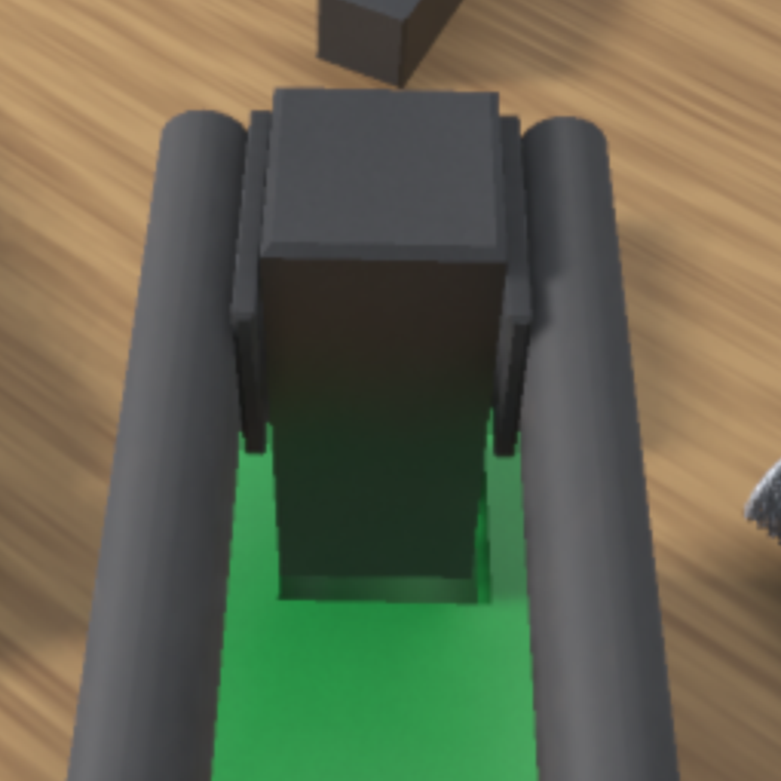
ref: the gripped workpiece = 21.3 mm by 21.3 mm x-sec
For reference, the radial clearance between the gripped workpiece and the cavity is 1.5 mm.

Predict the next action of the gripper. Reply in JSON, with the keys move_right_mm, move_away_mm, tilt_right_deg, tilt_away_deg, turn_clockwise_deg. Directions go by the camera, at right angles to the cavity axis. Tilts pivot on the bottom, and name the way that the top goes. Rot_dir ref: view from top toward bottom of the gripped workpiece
{"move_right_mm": 1.1, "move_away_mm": 0.9, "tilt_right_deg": 2, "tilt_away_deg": 0, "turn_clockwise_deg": 0}
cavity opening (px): [385, 510]
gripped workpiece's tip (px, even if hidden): [376, 500]
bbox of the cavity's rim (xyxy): [277, 422, 492, 604]
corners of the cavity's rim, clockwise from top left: [286, 422], [484, 427], [492, 604], [277, 600]
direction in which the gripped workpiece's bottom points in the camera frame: [-0.04, 0.66, 0.75]
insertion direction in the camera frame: [-0.07, 0.65, 0.76]
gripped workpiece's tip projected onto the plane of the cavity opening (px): [375, 515]
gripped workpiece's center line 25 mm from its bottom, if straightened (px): [387, 371]
